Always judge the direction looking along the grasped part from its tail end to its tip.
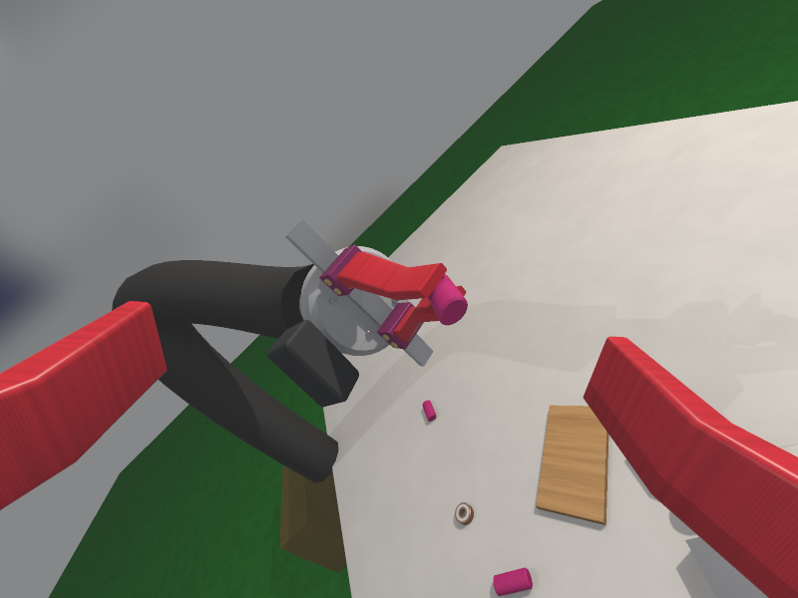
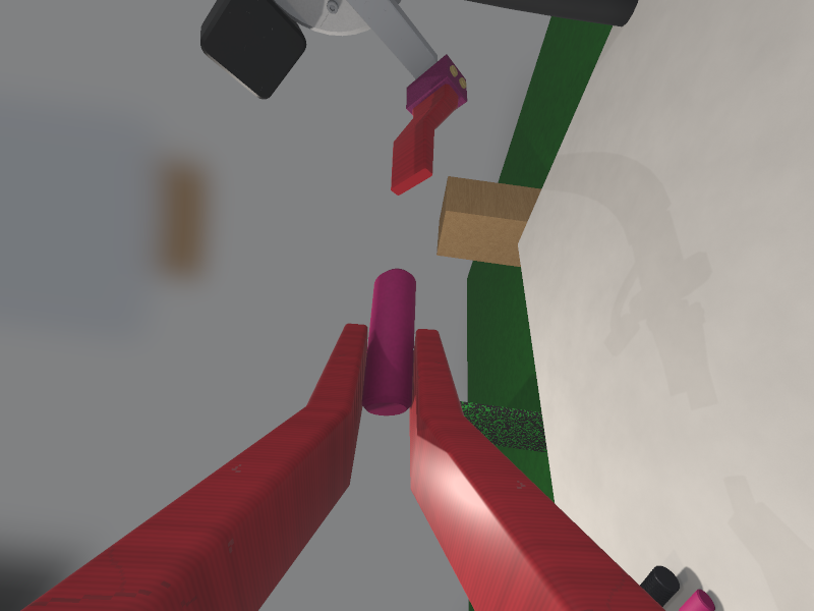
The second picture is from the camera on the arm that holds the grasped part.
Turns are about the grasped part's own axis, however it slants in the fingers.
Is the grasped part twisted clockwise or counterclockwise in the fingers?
clockwise
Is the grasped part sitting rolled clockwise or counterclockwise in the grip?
clockwise
